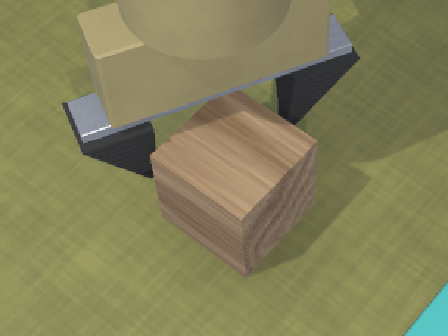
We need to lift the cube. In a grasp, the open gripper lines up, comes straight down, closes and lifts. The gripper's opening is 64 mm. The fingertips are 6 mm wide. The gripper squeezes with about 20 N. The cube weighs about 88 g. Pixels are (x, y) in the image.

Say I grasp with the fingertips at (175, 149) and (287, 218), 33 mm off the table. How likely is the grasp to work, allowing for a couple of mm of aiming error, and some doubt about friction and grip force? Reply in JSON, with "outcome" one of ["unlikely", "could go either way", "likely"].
{"outcome": "likely"}
